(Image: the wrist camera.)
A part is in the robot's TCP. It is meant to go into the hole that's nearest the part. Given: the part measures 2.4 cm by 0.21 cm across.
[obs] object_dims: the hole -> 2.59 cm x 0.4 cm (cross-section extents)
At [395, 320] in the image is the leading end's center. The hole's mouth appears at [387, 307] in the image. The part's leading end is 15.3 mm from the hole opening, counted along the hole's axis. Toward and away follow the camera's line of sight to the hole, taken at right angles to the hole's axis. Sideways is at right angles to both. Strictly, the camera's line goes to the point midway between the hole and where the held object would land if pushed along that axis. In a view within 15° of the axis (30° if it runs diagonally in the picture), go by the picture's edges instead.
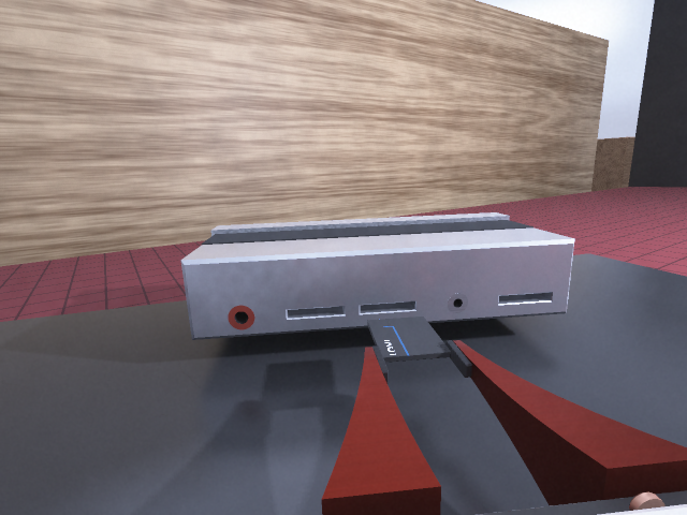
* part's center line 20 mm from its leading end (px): [407, 341]
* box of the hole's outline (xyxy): [360, 301, 415, 313]
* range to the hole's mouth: 17.6 cm
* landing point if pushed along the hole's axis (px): [387, 307]
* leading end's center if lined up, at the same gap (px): [395, 320]
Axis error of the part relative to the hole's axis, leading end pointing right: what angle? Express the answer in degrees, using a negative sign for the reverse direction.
0
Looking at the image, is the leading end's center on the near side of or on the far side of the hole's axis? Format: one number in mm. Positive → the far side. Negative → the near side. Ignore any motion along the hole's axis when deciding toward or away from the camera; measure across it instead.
-0.2
